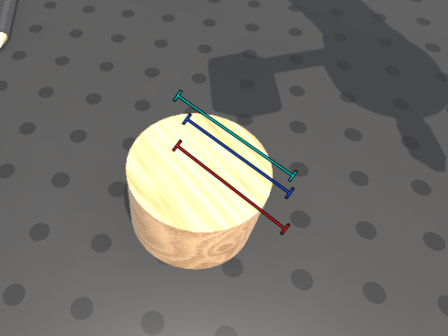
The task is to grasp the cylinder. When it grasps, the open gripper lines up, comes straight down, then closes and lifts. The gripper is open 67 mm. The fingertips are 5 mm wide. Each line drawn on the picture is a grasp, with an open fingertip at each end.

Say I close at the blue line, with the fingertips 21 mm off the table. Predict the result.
A finger catches its edge, and pushes it aside.
